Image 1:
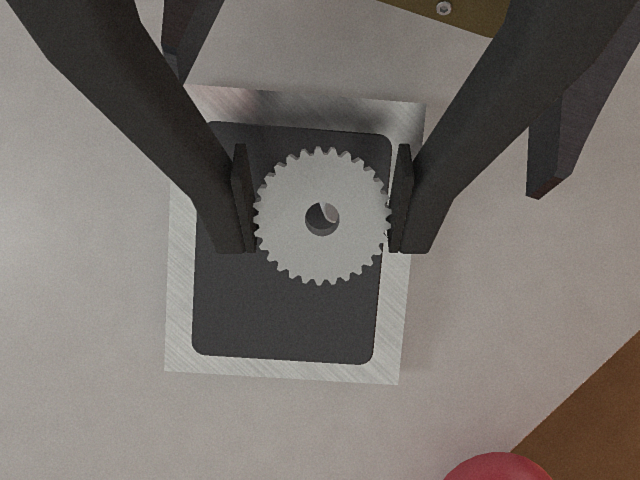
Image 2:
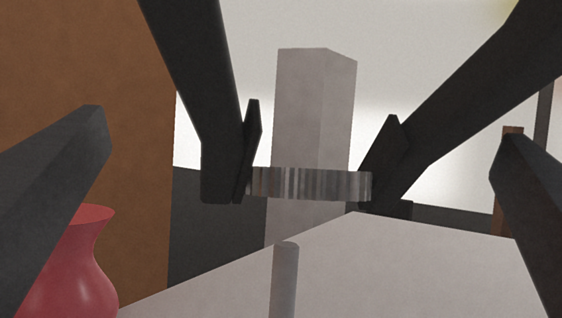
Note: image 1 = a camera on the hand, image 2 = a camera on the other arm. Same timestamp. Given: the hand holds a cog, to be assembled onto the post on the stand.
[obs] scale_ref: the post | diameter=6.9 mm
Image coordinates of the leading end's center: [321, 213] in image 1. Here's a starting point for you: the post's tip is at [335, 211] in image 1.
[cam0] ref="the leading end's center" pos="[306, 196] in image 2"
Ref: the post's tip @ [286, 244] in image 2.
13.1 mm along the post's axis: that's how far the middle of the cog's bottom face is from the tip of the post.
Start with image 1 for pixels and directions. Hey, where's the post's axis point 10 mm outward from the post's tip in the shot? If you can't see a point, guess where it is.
[337, 213]

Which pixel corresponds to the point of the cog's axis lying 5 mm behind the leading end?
[322, 217]

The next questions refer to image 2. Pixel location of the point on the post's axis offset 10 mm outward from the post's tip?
[289, 207]

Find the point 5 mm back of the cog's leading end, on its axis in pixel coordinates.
[307, 177]

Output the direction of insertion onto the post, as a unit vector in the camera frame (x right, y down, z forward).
[-0.07, 0.99, 0.09]

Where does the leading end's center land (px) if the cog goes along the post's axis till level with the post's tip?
[302, 244]

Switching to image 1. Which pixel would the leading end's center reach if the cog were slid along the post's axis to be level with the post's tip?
[320, 210]

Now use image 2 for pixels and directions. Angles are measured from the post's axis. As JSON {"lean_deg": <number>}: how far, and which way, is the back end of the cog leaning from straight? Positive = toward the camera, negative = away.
{"lean_deg": -7}

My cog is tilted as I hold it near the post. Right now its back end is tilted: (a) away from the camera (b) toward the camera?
a

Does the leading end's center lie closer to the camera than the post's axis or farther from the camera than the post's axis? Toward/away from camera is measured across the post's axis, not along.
farther

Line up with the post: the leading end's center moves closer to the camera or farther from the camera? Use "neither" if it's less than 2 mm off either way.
neither

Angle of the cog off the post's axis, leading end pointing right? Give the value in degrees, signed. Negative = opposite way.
1

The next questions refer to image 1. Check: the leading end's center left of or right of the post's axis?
left

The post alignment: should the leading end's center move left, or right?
right
